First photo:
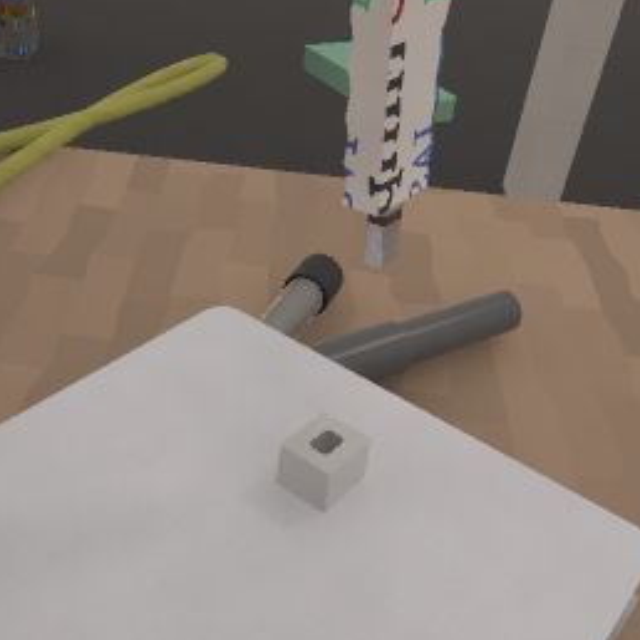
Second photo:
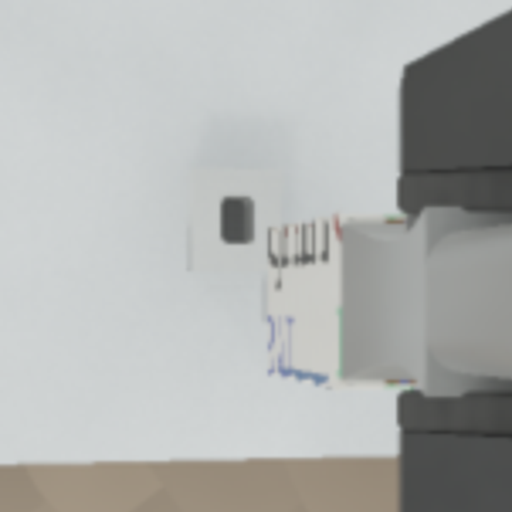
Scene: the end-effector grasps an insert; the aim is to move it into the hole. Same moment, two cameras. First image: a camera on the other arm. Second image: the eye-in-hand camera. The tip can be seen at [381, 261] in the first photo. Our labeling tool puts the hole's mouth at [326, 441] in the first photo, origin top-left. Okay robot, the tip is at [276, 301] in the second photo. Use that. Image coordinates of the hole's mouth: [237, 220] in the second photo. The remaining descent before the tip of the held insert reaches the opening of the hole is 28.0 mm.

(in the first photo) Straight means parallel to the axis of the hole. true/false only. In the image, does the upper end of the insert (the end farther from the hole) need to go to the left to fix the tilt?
false
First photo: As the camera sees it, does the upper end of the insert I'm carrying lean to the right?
No
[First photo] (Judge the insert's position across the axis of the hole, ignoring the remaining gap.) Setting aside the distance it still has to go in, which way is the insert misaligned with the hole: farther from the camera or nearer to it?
Farther
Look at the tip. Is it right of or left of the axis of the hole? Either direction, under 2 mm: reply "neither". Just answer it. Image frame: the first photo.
Right
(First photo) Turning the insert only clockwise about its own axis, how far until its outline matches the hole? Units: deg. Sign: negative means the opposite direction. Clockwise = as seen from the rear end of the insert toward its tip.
0
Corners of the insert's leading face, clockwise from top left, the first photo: [365, 263], [381, 253], [396, 258], [381, 269]
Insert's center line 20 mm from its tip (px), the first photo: [393, 113]
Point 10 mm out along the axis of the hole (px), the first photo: [335, 390]
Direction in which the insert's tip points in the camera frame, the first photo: [-0.01, 0.78, 0.62]
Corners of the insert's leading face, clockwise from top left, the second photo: [262, 280], [290, 280], [290, 322], [262, 322]
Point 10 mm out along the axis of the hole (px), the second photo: [247, 217]
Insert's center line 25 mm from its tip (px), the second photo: [347, 301]
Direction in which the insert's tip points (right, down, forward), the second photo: [-0.33, 0.00, 0.94]
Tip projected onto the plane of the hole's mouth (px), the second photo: [243, 293]
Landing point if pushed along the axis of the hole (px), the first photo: [352, 415]
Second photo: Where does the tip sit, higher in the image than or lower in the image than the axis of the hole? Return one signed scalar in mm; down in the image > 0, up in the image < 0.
8
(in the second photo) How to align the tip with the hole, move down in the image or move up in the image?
Up
